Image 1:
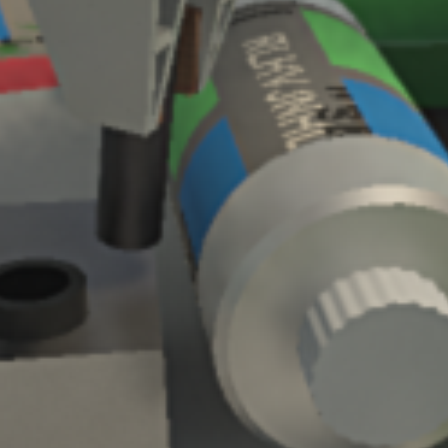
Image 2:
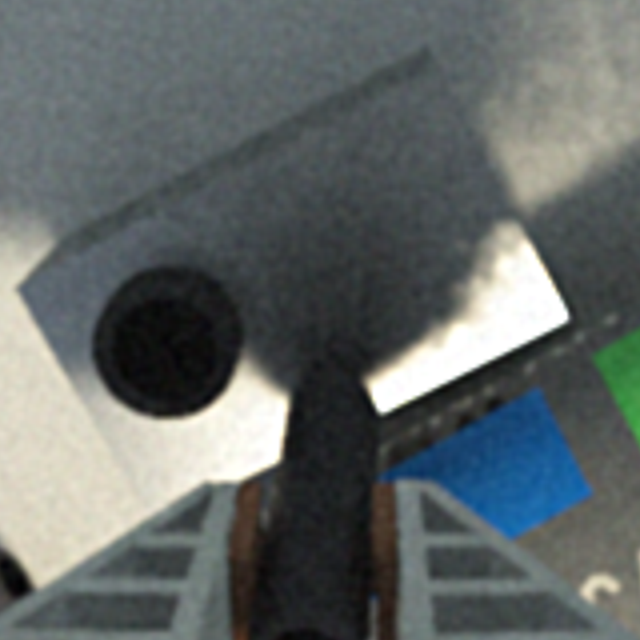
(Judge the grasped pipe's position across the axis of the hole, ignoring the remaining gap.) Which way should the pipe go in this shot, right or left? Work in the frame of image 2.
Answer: It should go left.
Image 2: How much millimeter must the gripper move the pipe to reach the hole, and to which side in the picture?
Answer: 21.3 mm to the left
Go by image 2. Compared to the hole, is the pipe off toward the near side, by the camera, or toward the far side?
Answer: Toward the far side, 2.4 mm.
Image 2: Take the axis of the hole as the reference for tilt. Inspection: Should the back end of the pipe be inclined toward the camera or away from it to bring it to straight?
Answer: The back end should be inclined 9° toward the camera.
